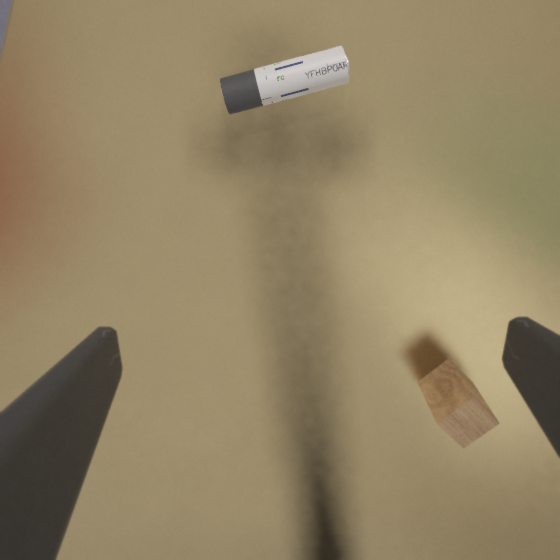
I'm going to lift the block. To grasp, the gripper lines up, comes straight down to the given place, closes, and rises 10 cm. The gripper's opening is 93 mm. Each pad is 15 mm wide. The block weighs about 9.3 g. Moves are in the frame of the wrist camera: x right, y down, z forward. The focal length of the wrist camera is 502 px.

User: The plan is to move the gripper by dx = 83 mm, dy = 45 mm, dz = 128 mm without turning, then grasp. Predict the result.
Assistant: It's held firmly, and lifts cleanly.

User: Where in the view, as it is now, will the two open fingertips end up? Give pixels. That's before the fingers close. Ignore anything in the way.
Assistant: [371, 403] and [556, 398]

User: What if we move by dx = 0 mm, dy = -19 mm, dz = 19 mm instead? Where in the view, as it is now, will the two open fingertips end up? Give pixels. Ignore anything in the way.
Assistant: [141, 272] and [474, 265]

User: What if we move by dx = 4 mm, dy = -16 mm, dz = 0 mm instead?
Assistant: [134, 283] and [520, 275]
